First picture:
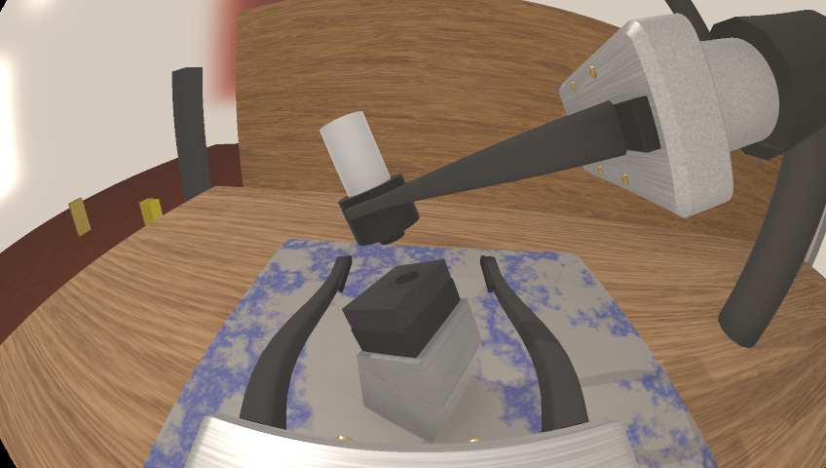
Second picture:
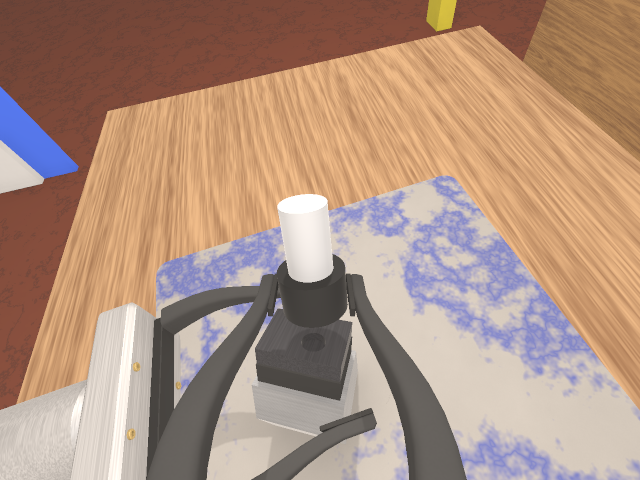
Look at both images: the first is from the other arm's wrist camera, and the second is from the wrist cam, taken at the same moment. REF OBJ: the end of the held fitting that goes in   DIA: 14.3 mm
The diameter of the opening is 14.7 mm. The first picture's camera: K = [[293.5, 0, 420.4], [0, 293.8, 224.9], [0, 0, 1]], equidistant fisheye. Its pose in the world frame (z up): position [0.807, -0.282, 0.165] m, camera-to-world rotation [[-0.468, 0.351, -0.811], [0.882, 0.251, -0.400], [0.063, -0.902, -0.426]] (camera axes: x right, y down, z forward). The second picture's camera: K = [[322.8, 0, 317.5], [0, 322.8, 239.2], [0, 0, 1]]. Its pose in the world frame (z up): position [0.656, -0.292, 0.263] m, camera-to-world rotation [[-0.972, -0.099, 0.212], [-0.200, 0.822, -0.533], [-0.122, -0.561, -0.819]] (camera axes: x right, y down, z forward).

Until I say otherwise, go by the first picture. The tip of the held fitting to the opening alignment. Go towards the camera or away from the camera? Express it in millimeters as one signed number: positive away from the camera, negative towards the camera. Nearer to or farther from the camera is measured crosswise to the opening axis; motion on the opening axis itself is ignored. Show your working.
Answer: The first picture: tip at x=392, y=238, opening at x=407, y=277
The second picture: tip at x=316, y=312, opening at x=313, y=341
Let g be the gap along the axis, d the offset away from the first picture's camera, and s the offset to the right in the first picture
s ≈ 0.7 mm
In the first picture it looks 21.7 mm out along the axis: 0.95 g + 0.32 d = 21.7
In the second picture it looks 1.8 mm across the axis (right is positive): 0.9 d + 0.44 s = 1.8
Solving: g = 22.3 mm, d = 1.7 mm
Answer: -1.7
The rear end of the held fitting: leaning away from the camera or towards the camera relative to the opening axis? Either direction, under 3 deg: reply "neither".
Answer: towards
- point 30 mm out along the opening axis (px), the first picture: x=386, y=226
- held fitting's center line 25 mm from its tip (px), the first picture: x=373, y=195
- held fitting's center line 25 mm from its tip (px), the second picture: x=311, y=275
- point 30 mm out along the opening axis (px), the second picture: x=313, y=302
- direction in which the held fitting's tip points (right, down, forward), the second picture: [0.10, 0.88, 0.47]
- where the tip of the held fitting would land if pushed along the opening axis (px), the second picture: x=316, y=341
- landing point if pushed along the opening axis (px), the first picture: x=408, y=276
